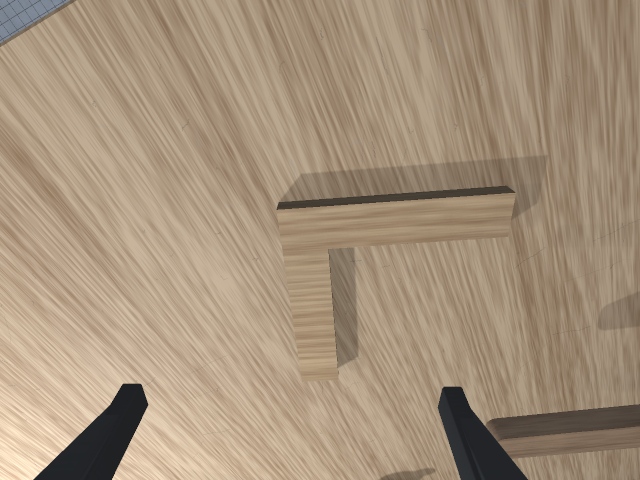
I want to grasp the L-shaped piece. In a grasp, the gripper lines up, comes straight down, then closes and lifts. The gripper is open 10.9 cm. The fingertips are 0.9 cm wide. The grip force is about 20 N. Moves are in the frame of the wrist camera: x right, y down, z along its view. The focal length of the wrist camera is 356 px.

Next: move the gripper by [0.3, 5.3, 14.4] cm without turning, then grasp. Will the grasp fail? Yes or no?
Yes

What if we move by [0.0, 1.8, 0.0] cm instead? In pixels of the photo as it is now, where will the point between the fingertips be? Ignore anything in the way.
[292, 444]

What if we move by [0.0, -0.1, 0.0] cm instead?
[291, 393]

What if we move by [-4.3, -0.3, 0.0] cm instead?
[175, 386]

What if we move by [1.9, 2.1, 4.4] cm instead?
[338, 398]
